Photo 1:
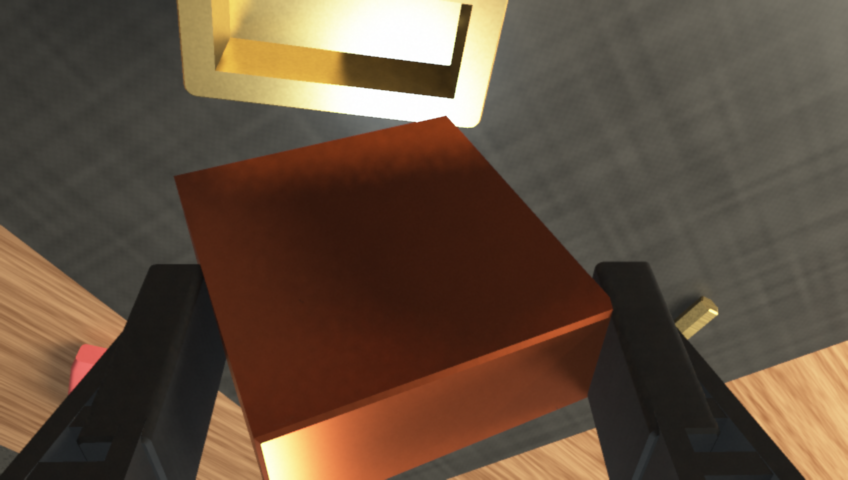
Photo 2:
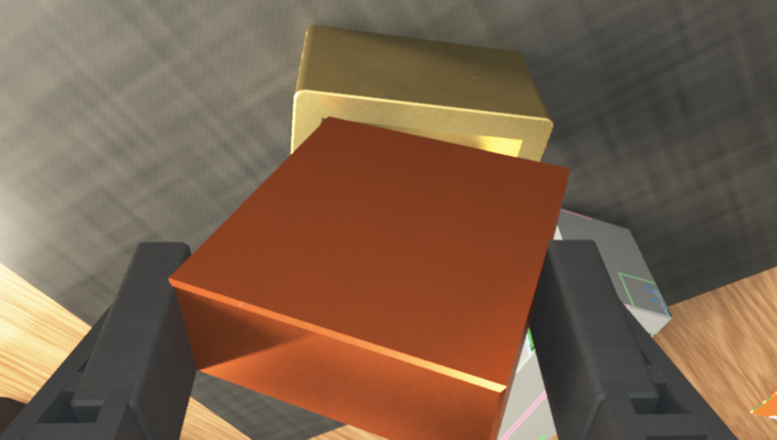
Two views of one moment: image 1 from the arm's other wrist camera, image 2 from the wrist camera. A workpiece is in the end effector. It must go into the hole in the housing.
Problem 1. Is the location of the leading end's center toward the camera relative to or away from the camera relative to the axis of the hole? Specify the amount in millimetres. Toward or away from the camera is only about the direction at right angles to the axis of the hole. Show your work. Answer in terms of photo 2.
Photo 2: leading end at (440, 181), hole at (416, 163)
Photo 1: leading end at (322, 186), hole at (340, 38)
Let g be the gap along the axis, d the offset away from photo 2's camera, and s the offset to the right in photo 2
s ≈ 5.0 mm
In photo 2 it looks 4.1 mm out along the axis: 0.57 g + 0.82 d - 0.02 s = 4.1
In photo 1 it looks 27.1 mm out along the axis: 0.4 g - 0.85 d + 0.33 s = 27.1
Solving: g = 30.1 mm, d = -15.8 mm
Final answer: Toward, 15.8 mm
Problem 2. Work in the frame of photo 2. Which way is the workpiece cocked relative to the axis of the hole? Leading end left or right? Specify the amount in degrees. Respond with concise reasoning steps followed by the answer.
Leading end at (440, 181)
50 mm back along its center line: (339, 352)
If it were straight, that would be at (470, 380)
The difference has a component of 126.7 px left
At about 6.65 px/mm, that's 126.7 / 6.65 = 19.1 mm
Its tail end leans asin(19.1 / 50) = 22° that way, so its leading end points right
Final answer: Right, 22°
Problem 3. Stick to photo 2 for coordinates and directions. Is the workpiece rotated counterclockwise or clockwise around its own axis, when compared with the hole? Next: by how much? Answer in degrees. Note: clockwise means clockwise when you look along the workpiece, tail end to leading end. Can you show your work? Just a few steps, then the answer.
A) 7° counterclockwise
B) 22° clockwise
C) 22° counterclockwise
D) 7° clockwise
Across its leading end, its midline runs from (334, 156) to (557, 208)
Matched to the hole, that would run from (334, 143) to (553, 221)
So it's rolled about 7° counterclockwise
Final answer: A
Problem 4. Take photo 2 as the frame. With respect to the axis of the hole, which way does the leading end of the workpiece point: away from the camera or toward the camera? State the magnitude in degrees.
Away, 6°
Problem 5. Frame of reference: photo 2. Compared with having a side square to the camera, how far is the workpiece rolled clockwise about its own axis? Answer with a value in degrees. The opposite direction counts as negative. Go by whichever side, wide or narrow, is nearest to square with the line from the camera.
-21
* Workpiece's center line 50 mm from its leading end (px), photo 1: (435, 387)
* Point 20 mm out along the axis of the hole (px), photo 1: (333, 83)
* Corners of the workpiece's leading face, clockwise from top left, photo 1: (177, 176), (441, 116), (438, 194), (199, 257)
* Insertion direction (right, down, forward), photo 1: [-0.03, -0.64, 0.77]
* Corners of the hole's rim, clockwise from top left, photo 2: (321, 117), (522, 140), (500, 205), (315, 186)
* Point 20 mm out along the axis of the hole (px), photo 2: (421, 211)
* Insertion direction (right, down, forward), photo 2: [-0.03, -0.64, 0.77]
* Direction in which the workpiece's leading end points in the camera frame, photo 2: [0.37, -0.57, 0.74]
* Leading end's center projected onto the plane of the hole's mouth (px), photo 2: (429, 109)
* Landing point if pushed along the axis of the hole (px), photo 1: (334, 108)
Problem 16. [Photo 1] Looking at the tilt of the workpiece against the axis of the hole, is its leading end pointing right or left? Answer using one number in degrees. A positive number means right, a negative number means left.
-23
